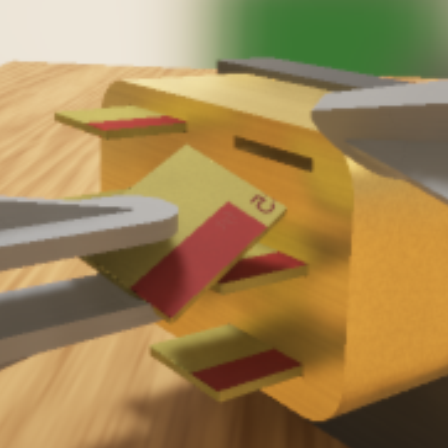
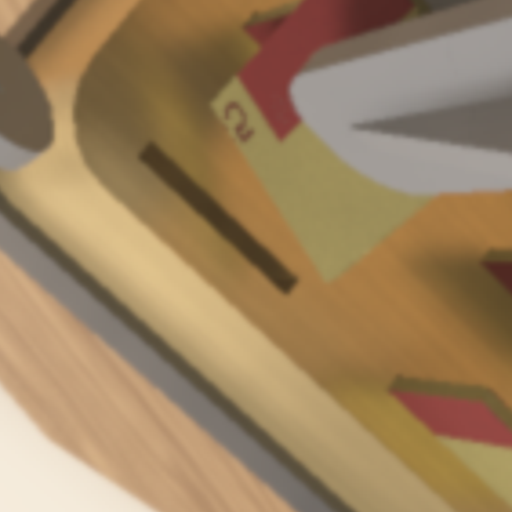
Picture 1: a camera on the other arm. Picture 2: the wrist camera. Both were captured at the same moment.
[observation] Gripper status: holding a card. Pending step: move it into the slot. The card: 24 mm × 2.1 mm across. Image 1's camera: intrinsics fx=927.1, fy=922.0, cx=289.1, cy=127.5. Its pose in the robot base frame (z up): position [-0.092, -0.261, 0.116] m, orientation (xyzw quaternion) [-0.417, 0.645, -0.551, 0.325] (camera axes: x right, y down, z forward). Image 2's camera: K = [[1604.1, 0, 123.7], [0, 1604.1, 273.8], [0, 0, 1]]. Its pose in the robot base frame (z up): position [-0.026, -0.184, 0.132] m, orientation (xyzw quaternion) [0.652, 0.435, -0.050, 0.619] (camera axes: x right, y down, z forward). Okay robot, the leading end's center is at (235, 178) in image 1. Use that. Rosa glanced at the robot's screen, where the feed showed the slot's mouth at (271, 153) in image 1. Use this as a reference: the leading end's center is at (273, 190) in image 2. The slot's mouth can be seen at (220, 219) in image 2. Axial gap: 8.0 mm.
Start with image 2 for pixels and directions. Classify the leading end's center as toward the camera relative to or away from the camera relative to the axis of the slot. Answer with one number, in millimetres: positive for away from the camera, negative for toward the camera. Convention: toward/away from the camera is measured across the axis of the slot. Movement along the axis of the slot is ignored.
3.2

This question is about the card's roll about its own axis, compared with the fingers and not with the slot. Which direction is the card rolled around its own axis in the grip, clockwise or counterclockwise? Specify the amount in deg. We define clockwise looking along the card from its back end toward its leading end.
24 degrees clockwise

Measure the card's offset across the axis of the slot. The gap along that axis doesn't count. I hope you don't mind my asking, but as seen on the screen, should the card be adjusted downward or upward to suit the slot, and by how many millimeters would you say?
Downward, 2.7 mm

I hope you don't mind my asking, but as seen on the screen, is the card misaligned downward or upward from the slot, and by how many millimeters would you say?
Upward, 2.7 mm

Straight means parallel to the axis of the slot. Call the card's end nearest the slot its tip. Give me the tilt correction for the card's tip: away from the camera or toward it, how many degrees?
Away from the camera, 10°

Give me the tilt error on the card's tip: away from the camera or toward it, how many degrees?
Toward the camera, 10°

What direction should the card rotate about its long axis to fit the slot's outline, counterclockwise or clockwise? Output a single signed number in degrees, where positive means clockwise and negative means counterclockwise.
-27

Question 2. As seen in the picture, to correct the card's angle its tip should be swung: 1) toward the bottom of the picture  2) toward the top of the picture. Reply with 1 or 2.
2

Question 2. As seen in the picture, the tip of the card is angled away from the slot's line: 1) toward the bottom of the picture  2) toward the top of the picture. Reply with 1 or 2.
1
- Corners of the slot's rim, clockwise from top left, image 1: (233, 135), (313, 158), (312, 172), (233, 148)
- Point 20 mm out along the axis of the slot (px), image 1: (182, 164)
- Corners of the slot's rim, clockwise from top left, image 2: (151, 139), (299, 279), (286, 297), (137, 157)
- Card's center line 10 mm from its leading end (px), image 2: (319, 145)
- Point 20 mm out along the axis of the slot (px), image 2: (299, 213)
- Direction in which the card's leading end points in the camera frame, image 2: [-0.42, 0.44, 0.80]
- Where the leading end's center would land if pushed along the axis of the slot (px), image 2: (243, 194)
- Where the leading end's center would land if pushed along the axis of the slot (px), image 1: (269, 173)
